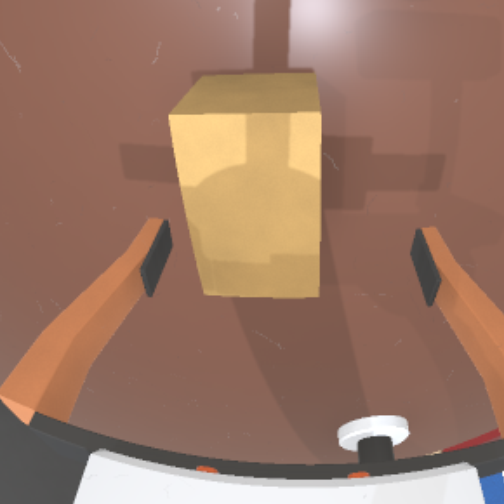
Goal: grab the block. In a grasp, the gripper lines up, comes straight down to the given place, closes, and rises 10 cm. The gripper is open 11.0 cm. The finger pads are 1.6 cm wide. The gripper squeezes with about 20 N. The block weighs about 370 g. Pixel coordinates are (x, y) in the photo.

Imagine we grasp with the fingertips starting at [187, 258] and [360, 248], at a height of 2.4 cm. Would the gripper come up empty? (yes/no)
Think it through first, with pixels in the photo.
Way in: clear.
The fingers overlap it by 3.6 cm from their tips.
Width at the pads: 6.2 cm
Once gripped, the pads press on it head-on.
Weight: about 370 g
Center of mass: [258, 187], 5.3 cm horizontally from the middle of where it's gripped
The pads can hold that.
Answer: no
